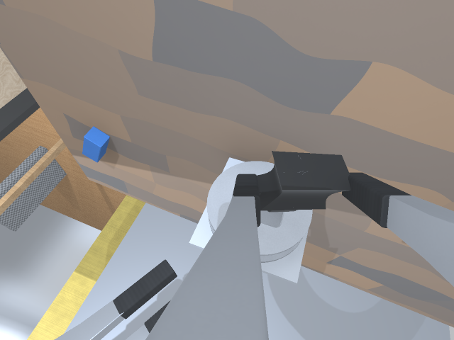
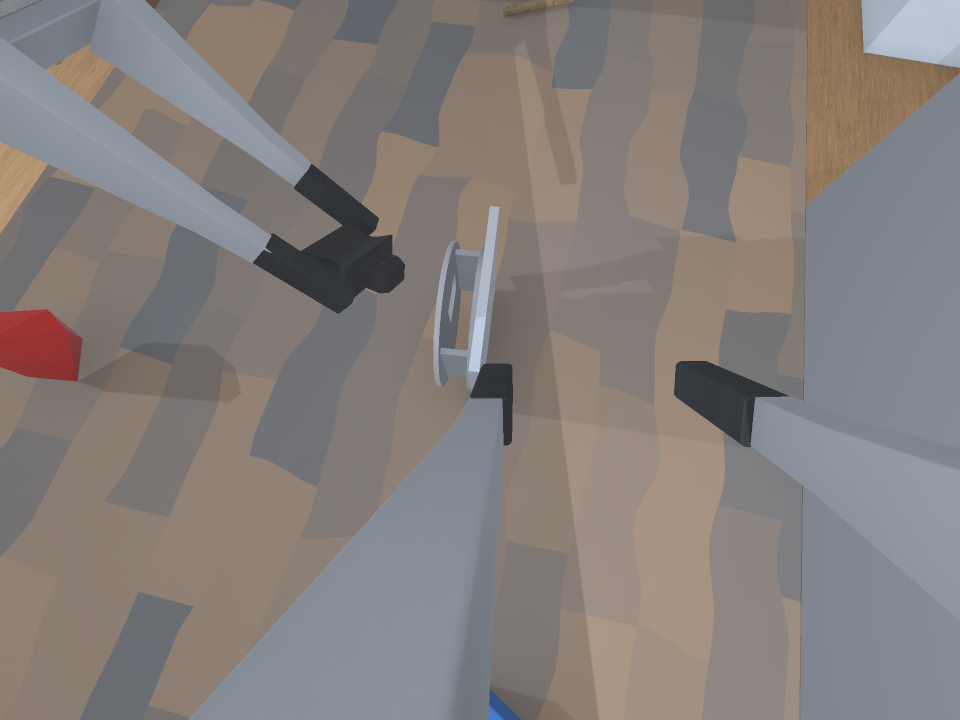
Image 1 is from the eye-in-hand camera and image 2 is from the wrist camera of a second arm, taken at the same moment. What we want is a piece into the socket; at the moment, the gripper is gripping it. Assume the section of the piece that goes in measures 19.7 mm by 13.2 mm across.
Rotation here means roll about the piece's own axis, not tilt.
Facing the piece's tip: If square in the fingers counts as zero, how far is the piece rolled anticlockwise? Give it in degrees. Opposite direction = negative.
-10

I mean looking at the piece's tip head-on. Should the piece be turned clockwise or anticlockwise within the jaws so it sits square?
anticlockwise

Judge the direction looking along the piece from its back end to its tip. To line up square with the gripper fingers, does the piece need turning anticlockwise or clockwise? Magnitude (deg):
10 degrees clockwise
